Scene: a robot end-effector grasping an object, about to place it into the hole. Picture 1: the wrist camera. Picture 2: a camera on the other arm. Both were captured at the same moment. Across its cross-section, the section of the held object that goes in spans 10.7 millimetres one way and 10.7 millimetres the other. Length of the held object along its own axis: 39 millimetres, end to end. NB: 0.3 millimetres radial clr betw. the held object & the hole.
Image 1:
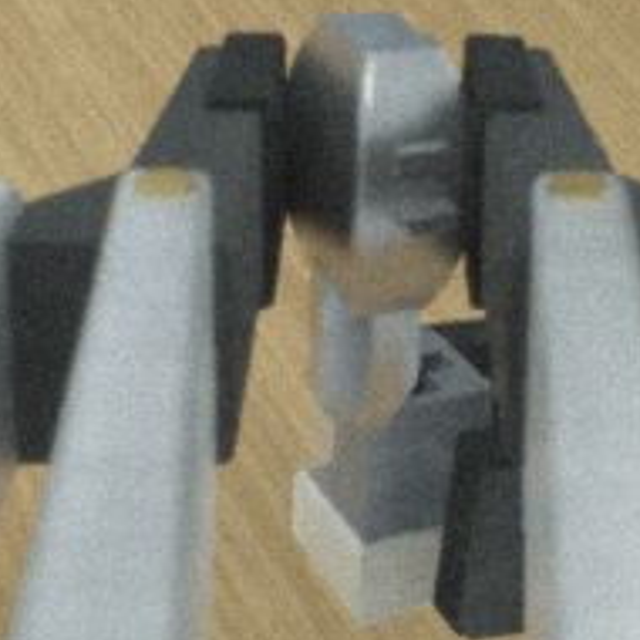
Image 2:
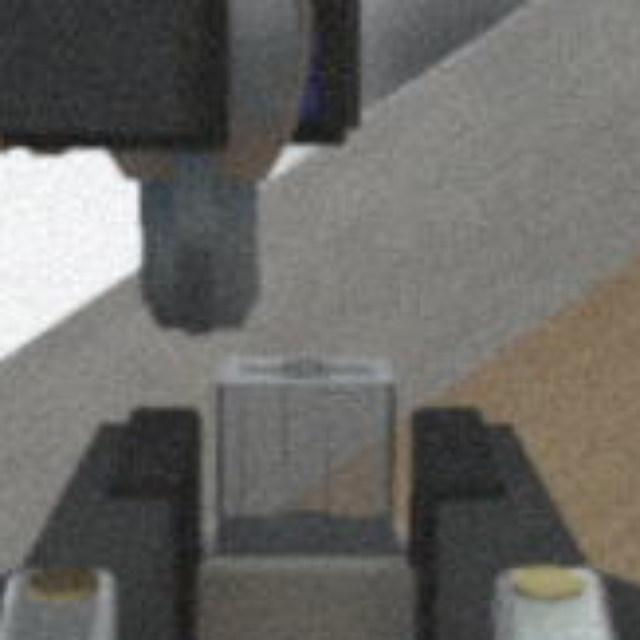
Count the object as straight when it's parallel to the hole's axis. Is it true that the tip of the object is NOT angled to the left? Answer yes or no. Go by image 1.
no

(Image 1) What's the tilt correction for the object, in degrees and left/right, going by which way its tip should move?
2.1° right

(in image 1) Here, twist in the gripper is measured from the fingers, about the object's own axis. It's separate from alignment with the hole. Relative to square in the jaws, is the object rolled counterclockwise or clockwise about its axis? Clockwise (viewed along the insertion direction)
Counterclockwise

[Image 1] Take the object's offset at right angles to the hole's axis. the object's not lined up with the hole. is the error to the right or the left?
to the left

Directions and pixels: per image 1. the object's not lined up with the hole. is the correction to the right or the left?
to the right

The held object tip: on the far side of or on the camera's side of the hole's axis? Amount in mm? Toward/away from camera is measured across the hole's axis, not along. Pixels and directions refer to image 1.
Camera's side, 12.6 mm

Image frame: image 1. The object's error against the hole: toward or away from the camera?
Toward
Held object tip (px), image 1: (361, 409)
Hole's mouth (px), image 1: (401, 369)
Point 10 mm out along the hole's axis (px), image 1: (402, 284)
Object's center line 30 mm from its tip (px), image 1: (374, 125)
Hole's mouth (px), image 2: (305, 369)
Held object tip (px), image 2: (201, 328)
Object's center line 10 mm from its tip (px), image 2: (199, 217)
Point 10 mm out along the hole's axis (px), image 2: (305, 252)
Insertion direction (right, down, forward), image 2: [0.00, 0.99, 0.14]
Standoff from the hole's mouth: 2.4 mm
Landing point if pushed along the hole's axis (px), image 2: (201, 354)
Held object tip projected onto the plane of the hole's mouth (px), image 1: (360, 431)
